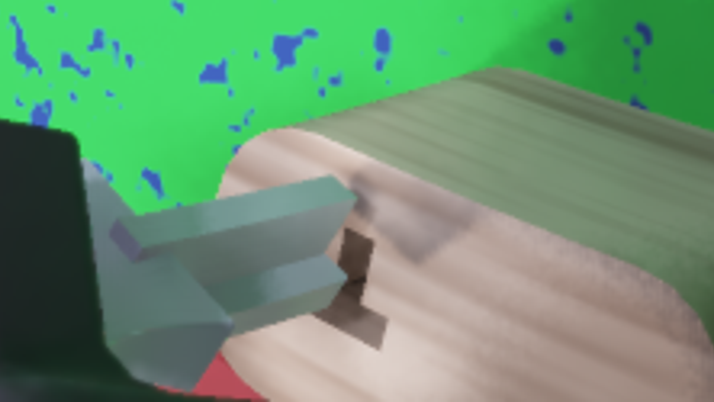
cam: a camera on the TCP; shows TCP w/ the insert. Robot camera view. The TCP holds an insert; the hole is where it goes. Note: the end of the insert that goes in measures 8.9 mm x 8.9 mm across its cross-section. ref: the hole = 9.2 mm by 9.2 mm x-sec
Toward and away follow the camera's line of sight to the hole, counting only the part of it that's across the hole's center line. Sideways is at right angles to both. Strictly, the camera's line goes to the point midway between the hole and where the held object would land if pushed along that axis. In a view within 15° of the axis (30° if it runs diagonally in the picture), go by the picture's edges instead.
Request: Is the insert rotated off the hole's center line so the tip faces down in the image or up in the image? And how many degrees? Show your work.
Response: Tip at (321, 228)
20 mm back along its center line: (130, 274)
If it were straight, that would be at (126, 292)
The difference has a component of 15.1 px up in the image
At about 14.3 px/mm, that's 15.1 / 14.3 = 1.1 mm
Its tail end leans asin(1.1 / 20) = 3° that way, so its tip points down in the image
So: 3 degrees down

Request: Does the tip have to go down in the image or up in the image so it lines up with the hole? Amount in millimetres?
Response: 5.0 mm down

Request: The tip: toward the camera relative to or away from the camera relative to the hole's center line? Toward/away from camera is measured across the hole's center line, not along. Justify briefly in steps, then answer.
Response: Tip at (321, 228), hole at (349, 282)
Gap along the axis ≈ 6.0 mm
Pushed straight in, it lands at (370, 210)
Its miss has a component of 44.5 px toward the camera
Scale that way ≈ 9.35 px/mm
Offset = 44.5 / 9.35 = 4.8 mm
So: Toward

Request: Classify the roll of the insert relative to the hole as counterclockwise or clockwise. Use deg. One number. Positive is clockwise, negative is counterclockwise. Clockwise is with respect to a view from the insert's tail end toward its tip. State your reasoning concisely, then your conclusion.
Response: Across its tip, its midline runs from (286, 194) to (356, 262)
Matched to the hole, that would run from (281, 208) to (363, 248)
So it's rolled about 18° clockwise
So: 18

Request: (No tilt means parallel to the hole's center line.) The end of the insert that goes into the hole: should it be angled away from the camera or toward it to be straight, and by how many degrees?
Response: Toward the camera, 3°

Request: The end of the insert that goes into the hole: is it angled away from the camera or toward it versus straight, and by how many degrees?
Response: Away from the camera, 3°
